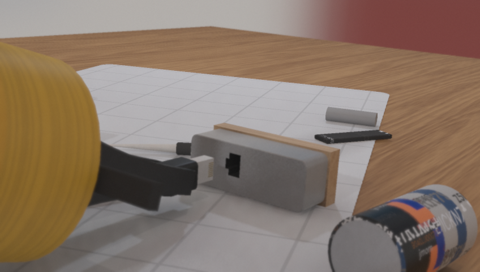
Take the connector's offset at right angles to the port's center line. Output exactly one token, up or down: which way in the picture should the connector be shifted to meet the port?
down
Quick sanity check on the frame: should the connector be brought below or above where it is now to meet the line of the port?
Below
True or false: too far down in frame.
False
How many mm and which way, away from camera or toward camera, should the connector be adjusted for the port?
6.0 mm toward the camera.
